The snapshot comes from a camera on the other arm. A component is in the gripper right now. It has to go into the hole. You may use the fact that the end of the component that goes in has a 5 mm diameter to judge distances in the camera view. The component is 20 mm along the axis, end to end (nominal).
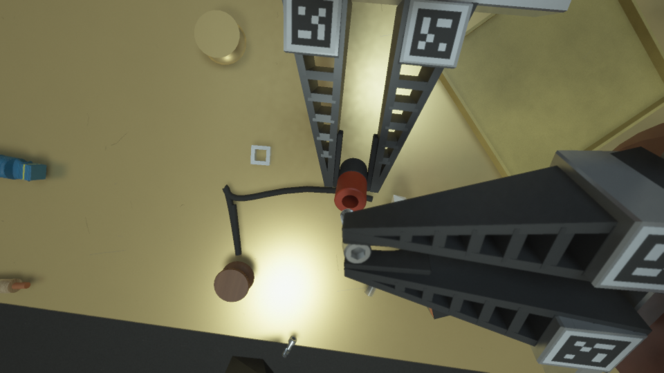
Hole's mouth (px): (350, 201)
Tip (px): (347, 214)
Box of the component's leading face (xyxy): [340, 208, 354, 220]
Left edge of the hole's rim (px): (341, 200)
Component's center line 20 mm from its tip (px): (357, 252)
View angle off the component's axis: 32°
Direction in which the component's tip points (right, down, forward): [-0.10, -0.41, 0.91]
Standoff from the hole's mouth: 10.4 mm
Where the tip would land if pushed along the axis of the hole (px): (349, 196)
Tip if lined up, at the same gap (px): (348, 220)
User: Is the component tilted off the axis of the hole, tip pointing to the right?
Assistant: No
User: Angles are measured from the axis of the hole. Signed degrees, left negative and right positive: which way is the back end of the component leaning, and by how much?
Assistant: +12°
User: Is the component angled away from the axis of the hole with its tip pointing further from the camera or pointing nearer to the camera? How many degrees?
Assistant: Further, 10°
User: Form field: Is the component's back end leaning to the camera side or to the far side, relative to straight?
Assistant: The back end leans 10° to the camera side.
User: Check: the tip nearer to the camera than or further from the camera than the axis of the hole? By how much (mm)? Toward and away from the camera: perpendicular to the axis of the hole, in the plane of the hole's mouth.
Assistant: Nearer, 2.5 mm
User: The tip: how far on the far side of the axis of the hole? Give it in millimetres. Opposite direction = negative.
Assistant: -2.5
